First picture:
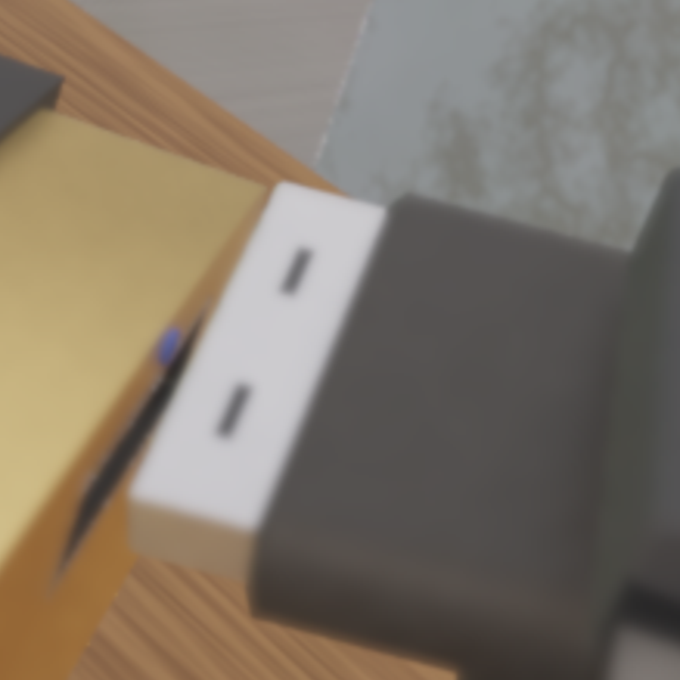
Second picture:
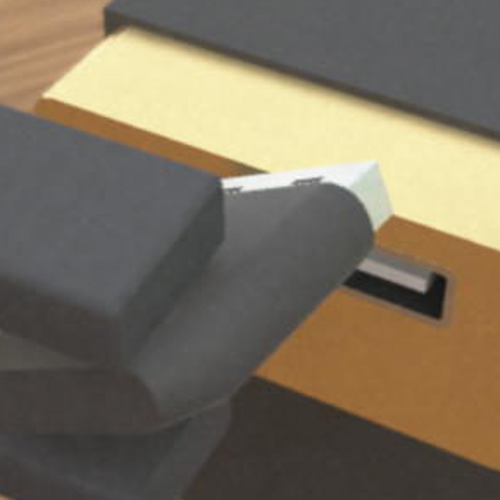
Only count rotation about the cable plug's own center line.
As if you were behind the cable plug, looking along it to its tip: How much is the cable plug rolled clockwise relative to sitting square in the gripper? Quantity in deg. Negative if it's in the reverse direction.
-28
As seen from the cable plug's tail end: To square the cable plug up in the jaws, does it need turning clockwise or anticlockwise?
clockwise
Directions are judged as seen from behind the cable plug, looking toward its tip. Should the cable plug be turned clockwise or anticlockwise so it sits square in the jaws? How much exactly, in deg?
28 deg clockwise
